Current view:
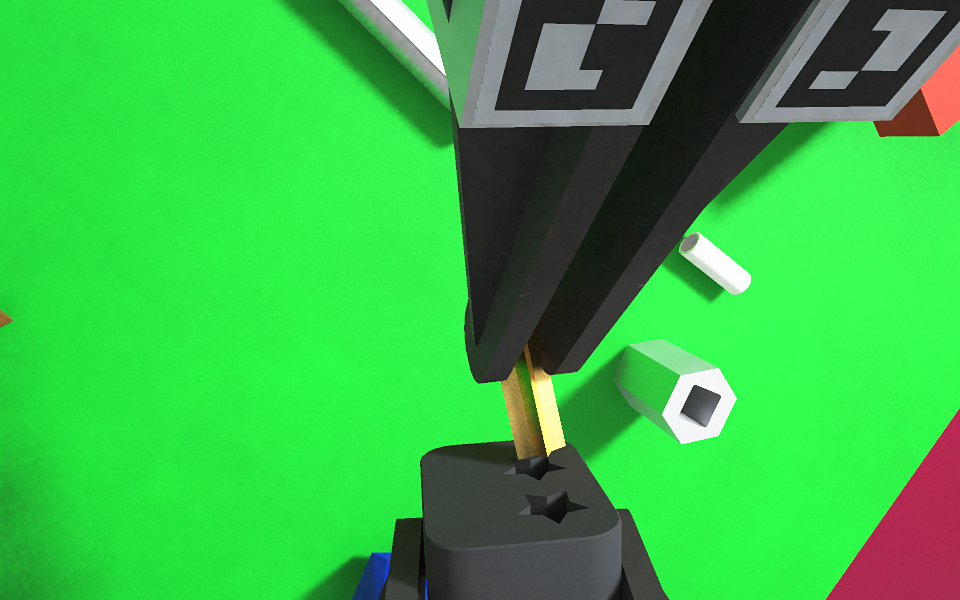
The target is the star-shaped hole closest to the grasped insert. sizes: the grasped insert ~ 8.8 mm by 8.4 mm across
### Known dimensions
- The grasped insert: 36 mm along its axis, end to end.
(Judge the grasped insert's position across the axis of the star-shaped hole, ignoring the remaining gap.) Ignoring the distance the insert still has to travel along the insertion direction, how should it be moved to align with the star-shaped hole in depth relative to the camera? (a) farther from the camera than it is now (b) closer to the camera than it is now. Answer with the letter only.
b
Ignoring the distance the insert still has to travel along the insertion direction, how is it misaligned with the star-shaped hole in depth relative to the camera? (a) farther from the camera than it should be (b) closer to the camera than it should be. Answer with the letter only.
a
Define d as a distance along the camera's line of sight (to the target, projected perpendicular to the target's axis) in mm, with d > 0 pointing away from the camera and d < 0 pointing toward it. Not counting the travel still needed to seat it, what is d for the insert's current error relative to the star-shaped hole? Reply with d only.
2.2
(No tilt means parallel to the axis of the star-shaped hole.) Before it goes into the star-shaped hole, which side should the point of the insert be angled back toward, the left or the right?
It should be angled back toward the left.
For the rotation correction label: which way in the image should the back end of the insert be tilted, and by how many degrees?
Right, 11°
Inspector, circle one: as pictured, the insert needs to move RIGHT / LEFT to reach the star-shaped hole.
Left
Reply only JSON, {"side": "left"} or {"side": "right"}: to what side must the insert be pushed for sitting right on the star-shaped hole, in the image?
{"side": "left"}
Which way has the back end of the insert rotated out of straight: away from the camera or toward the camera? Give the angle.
Away from the camera, 4°
